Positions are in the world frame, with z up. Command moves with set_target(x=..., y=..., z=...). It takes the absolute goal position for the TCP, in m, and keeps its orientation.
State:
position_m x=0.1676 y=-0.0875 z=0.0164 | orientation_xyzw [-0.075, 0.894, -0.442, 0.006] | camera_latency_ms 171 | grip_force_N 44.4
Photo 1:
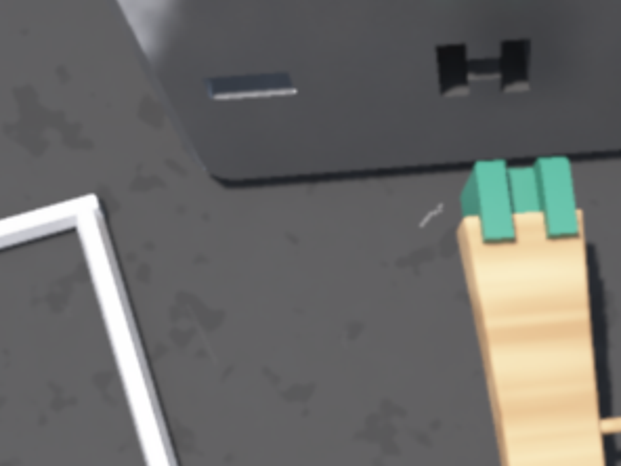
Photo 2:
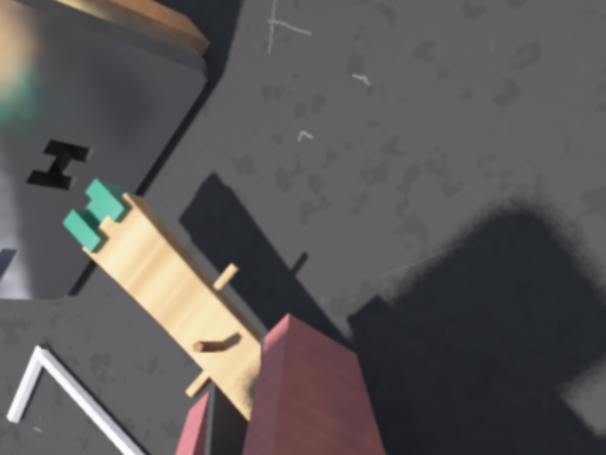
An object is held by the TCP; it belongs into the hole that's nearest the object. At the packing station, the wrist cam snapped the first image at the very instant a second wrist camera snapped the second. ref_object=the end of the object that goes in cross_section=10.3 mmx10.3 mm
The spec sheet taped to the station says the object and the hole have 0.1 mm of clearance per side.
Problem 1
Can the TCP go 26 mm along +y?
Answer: set_target(x=0.1676, y=-0.0615, z=0.0164)
